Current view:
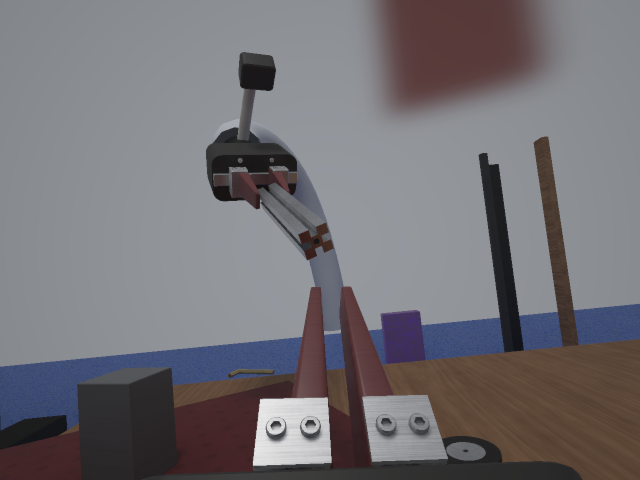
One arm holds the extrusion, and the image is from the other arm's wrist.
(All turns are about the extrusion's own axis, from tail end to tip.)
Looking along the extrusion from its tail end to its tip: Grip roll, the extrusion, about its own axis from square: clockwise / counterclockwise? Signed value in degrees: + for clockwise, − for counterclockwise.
19
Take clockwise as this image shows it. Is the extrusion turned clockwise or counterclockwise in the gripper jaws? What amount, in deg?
counterclockwise, 19 deg
